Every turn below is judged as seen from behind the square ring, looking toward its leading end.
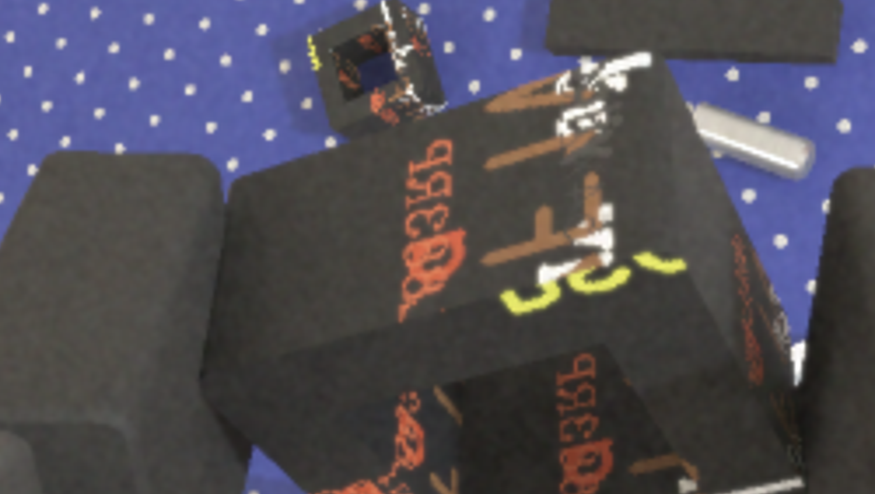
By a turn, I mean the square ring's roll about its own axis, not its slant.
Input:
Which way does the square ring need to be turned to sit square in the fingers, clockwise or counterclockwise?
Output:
clockwise
